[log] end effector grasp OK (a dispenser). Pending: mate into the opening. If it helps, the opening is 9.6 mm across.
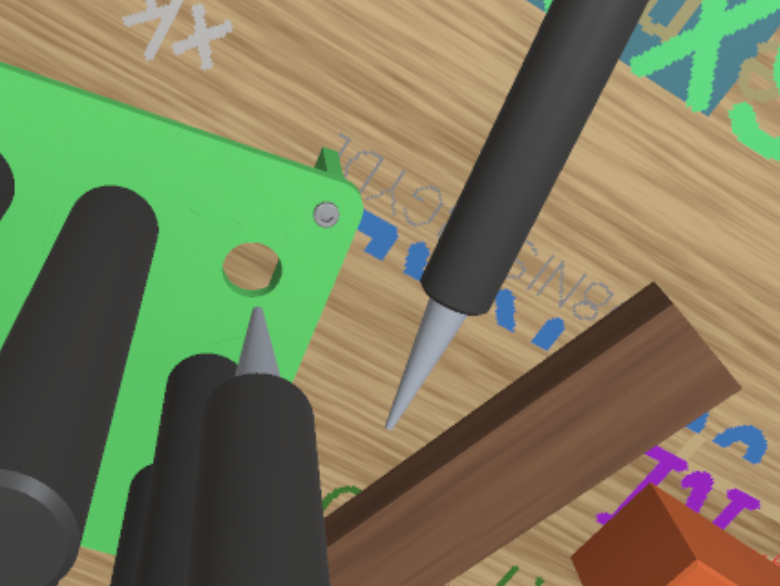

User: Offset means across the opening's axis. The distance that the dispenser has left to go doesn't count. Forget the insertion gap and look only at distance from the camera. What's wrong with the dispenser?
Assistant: Too far from the camera.

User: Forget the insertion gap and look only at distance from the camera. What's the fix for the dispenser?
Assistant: Move it toward the camera.

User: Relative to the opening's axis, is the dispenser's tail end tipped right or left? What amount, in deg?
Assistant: 0 deg
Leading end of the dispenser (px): [257, 311]
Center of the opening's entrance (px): [252, 270]
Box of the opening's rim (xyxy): [222, 242, 282, 297]
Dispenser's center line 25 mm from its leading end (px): [257, 395]
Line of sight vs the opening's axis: 24 deg
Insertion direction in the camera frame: [0.00, -0.44, 0.90]
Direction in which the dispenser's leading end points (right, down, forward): [0.00, -0.44, 0.90]
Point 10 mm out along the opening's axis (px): [251, 296]
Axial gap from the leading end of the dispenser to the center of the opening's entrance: 9 mm
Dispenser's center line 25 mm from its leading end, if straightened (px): [257, 395]
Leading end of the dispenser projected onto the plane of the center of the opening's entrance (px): [257, 287]
